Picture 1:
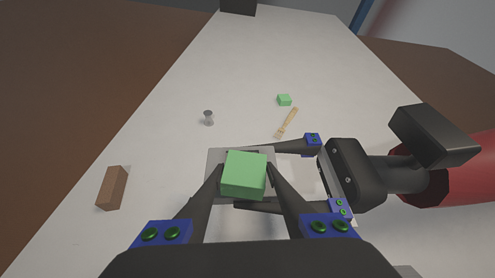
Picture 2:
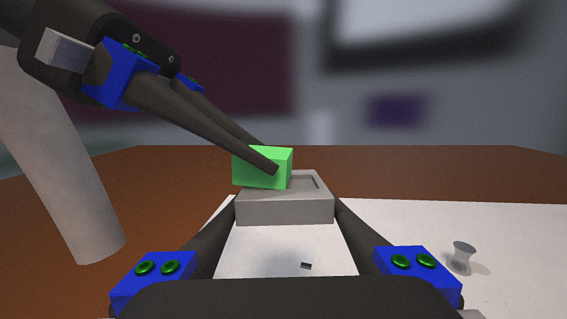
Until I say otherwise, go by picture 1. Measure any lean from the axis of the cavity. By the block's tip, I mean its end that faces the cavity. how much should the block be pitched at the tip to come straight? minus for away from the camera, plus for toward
-4°

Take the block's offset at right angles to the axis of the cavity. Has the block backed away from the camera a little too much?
No

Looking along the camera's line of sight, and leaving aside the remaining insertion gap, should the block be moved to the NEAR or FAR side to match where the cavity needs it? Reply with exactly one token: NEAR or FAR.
FAR

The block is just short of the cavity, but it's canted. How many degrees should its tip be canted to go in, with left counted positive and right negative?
-5°

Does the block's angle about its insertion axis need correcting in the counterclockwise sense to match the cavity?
Yes.

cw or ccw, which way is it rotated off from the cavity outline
cw

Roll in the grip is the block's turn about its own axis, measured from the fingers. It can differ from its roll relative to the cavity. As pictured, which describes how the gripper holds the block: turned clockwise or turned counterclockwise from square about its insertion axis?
It's held turned clockwise from square.

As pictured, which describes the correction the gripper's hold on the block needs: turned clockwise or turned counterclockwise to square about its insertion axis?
It needs to be turned counterclockwise.
